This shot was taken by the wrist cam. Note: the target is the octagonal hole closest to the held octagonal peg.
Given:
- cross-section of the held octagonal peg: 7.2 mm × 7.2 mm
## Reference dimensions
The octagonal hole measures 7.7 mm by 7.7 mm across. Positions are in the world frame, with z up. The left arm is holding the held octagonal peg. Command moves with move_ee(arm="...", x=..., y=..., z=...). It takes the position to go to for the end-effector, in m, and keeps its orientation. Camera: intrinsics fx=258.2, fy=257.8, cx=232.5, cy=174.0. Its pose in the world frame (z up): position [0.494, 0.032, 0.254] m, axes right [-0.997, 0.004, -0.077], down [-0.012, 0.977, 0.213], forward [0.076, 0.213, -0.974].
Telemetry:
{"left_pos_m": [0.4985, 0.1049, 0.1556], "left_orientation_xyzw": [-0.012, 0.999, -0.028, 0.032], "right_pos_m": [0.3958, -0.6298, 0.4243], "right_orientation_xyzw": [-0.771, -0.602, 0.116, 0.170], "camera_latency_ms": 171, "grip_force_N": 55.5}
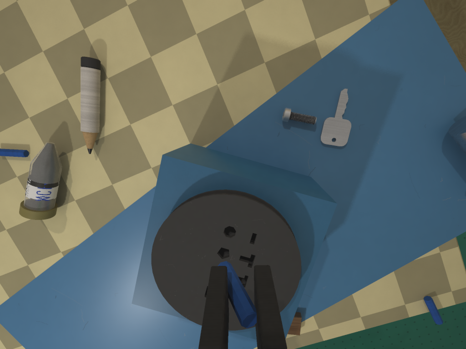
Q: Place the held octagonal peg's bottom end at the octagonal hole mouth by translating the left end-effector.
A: move_ee(arm="left", x=0.4997, y=0.1087, z=0.1076)
